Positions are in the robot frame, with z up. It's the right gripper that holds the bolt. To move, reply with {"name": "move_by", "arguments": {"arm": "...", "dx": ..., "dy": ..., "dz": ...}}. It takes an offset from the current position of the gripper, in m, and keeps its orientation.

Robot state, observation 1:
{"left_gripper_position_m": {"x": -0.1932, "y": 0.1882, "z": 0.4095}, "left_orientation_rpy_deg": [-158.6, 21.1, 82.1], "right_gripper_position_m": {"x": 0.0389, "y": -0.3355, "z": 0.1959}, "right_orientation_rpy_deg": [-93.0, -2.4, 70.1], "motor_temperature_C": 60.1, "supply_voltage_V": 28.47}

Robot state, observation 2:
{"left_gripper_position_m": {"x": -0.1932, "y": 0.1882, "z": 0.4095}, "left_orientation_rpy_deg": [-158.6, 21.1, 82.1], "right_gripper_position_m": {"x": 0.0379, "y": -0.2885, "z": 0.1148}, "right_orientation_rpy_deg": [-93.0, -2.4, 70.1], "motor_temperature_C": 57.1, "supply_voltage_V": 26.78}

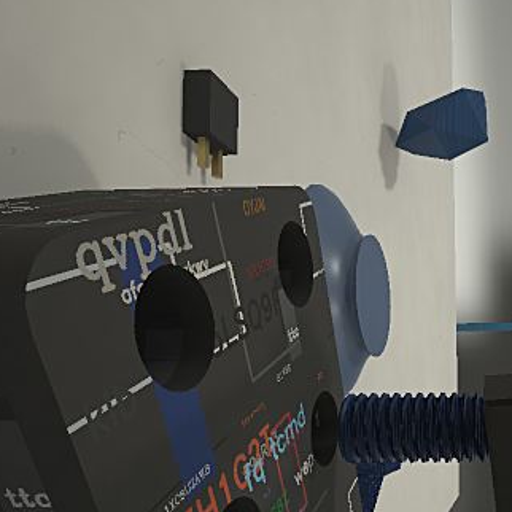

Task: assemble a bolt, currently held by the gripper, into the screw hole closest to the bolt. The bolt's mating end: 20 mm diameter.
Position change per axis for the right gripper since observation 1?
{"x": -0.0010, "y": 0.0470, "z": -0.0811}
